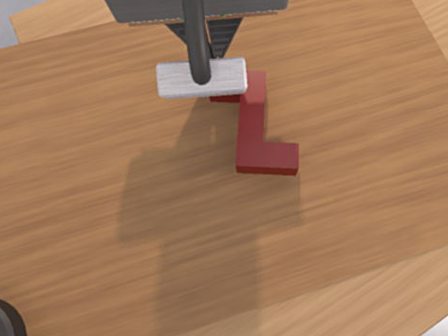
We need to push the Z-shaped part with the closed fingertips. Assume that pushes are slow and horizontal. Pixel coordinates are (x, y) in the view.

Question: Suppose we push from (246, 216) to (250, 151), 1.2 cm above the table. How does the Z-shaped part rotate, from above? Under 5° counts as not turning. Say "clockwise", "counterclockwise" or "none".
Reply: none
